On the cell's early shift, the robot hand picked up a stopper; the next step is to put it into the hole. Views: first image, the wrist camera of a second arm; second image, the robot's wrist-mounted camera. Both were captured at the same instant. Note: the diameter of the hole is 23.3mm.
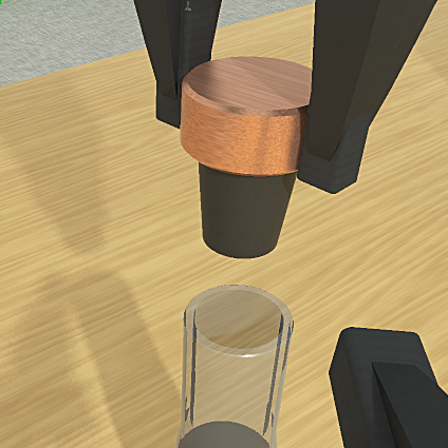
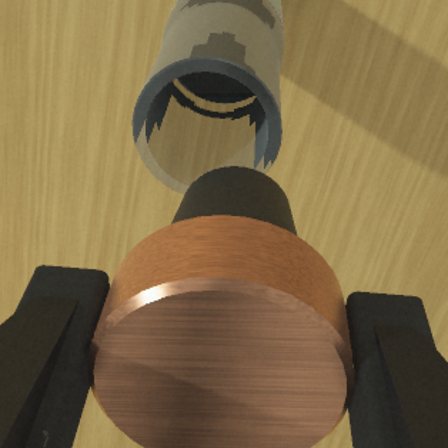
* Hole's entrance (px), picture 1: [238, 317]
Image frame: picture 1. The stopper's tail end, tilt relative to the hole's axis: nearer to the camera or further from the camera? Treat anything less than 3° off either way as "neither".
neither
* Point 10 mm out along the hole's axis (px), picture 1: [241, 287]
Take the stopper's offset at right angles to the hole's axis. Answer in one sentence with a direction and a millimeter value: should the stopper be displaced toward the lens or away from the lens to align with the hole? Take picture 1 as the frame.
It should be displaced 9.2 mm toward the lens.
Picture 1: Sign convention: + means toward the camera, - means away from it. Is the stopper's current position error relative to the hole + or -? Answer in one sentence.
The error is -.
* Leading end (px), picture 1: [239, 237]
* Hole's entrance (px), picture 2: [206, 133]
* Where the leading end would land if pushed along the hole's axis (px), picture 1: [234, 294]
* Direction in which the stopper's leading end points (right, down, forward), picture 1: [-0.01, 0.77, 0.63]
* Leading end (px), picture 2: [235, 216]
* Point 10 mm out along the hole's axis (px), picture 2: [202, 155]
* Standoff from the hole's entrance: 18.9 mm
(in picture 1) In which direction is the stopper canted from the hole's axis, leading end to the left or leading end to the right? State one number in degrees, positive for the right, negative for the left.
-1
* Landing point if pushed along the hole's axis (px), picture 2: [239, 168]
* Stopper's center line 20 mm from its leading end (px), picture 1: [247, 165]
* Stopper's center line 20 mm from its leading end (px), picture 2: [228, 288]
